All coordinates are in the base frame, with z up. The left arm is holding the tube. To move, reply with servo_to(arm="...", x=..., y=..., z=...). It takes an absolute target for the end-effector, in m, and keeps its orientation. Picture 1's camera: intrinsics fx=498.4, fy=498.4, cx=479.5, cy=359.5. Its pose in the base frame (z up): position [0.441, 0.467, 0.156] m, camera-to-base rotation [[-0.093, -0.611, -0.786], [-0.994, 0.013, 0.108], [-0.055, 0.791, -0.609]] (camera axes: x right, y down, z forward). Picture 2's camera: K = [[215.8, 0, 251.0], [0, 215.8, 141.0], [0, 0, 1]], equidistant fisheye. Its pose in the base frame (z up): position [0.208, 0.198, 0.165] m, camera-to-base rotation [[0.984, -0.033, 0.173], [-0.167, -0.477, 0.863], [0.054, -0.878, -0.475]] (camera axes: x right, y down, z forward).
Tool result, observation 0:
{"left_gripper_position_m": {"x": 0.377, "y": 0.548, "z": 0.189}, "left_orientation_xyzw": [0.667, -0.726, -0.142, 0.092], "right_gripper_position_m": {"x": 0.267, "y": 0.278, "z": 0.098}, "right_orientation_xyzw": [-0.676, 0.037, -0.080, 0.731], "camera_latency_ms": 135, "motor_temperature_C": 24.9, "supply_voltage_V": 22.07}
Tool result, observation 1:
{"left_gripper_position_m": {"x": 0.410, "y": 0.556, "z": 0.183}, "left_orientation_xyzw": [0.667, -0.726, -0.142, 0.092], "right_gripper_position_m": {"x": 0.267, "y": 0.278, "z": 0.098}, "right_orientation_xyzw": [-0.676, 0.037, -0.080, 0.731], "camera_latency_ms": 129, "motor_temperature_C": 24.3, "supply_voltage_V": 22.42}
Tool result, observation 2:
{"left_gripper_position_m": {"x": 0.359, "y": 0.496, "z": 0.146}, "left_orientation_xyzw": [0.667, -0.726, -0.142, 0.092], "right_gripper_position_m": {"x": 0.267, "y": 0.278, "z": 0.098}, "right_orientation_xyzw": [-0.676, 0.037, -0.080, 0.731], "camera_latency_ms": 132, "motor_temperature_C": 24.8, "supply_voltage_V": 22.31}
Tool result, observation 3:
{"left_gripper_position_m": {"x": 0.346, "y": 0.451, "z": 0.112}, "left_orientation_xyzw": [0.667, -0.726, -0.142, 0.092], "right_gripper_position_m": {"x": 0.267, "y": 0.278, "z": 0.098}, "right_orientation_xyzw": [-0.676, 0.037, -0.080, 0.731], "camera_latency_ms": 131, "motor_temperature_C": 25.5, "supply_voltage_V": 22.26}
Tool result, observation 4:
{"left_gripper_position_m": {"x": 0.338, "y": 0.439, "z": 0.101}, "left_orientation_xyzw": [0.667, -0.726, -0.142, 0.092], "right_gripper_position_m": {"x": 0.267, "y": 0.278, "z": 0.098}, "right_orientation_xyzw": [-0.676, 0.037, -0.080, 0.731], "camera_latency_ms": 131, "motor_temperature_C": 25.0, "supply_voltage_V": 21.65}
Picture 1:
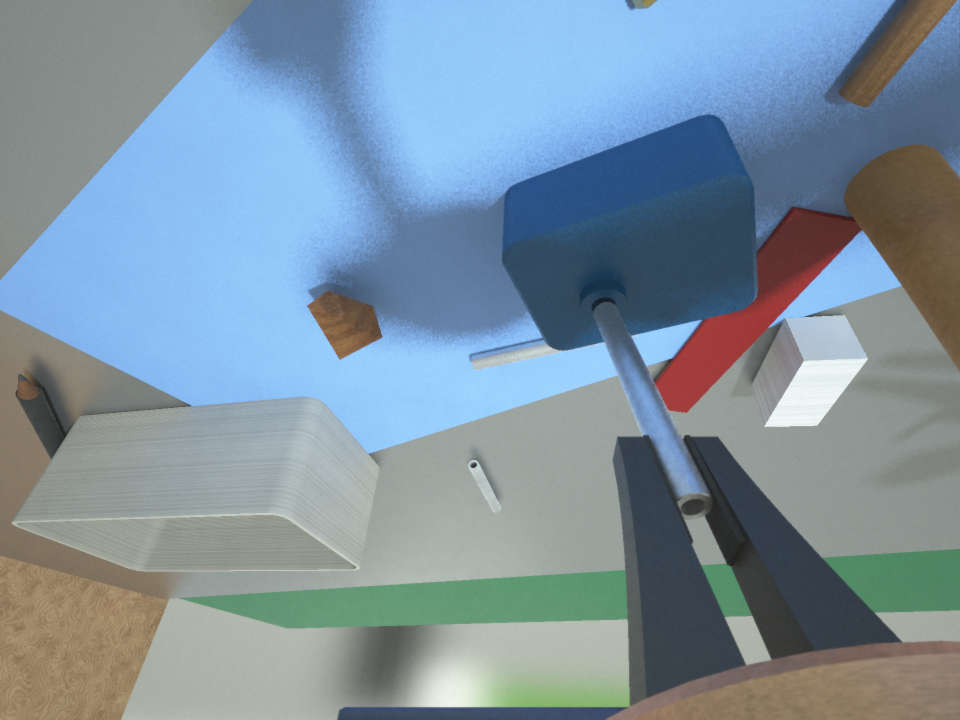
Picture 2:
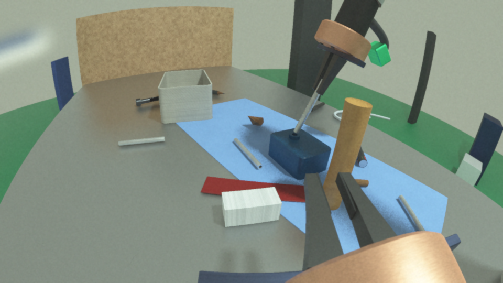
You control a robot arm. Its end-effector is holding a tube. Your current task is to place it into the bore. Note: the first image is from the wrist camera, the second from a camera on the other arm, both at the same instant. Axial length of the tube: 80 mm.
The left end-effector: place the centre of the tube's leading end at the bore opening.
servo_to(arm="left", x=0.337, y=0.439, z=0.097)
